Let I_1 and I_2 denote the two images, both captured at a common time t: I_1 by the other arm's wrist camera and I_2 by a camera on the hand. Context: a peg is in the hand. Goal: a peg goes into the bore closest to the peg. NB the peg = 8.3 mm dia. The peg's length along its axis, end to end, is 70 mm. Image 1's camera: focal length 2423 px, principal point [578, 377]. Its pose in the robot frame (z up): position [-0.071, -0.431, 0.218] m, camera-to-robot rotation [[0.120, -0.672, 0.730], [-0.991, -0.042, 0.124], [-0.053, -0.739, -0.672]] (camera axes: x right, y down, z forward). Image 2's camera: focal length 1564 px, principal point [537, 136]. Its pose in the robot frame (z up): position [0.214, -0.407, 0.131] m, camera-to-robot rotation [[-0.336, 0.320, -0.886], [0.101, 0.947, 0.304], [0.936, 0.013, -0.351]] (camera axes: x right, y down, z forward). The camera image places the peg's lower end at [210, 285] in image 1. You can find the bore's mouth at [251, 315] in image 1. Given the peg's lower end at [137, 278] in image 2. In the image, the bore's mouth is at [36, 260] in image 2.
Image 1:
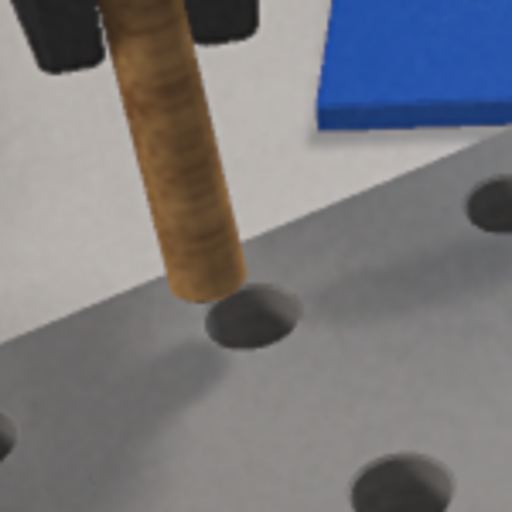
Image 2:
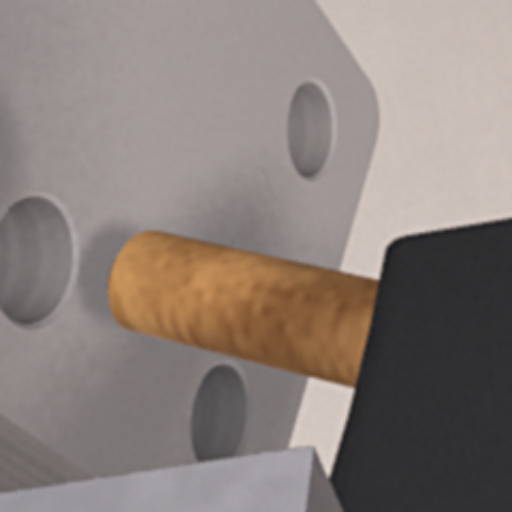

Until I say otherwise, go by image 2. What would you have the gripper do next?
Tilt the peg's rear end 8° up in the image and 5° away from the camera, pivoting on its leading end. Shift the peg 1.1 mm up in the image and 4.0 mm towards the camera. Then guide it straight in.
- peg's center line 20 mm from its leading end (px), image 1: [168, 117]
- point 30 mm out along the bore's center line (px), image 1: [207, 88]
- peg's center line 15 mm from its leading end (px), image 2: [288, 315]
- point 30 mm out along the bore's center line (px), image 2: [373, 276]
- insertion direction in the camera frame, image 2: [-0.94, -0.01, 0.35]
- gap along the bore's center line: 6.8 mm
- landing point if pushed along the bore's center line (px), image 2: [67, 275]
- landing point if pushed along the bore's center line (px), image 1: [220, 334]

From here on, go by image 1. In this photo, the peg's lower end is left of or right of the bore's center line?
left

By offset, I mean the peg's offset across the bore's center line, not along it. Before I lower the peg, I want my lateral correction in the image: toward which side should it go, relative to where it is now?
The right.
